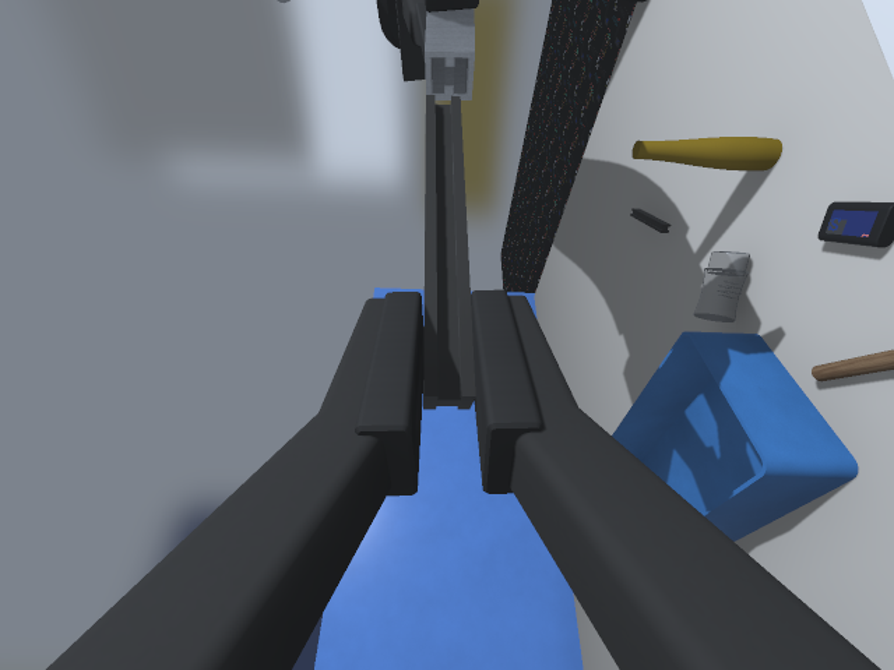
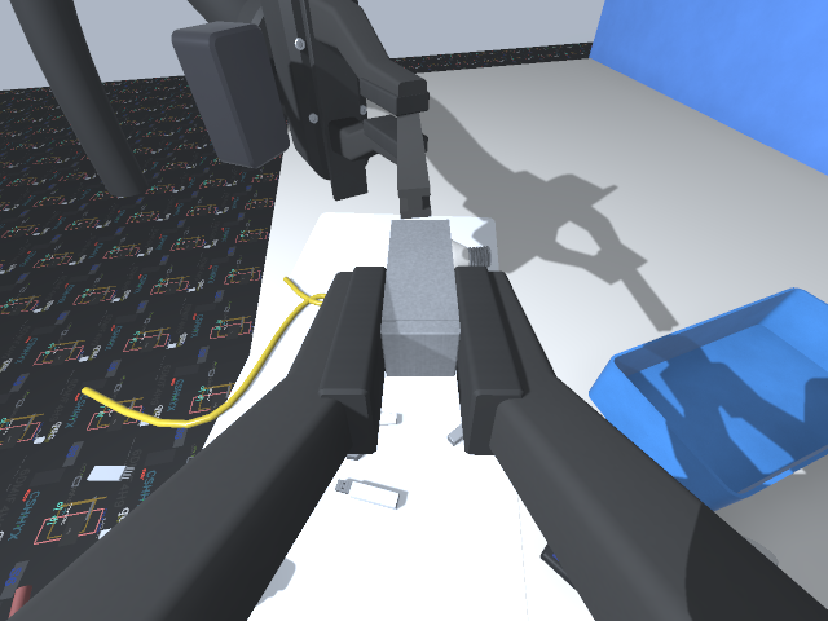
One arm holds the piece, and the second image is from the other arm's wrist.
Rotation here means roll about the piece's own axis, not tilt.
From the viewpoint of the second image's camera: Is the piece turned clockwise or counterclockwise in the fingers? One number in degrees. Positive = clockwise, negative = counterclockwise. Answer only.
-4
